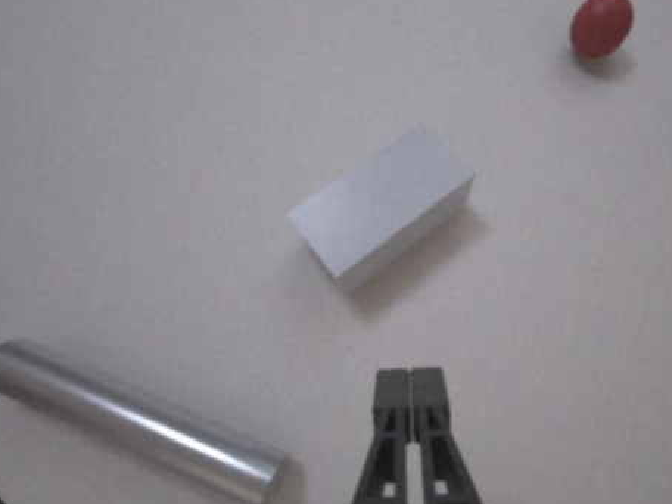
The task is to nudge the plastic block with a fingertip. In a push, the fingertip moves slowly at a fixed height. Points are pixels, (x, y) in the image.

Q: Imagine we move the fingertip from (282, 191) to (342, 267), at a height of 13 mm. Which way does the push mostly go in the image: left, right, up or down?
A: down

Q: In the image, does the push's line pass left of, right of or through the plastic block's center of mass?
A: Left of it

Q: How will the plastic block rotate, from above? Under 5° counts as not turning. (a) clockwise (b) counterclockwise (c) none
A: b
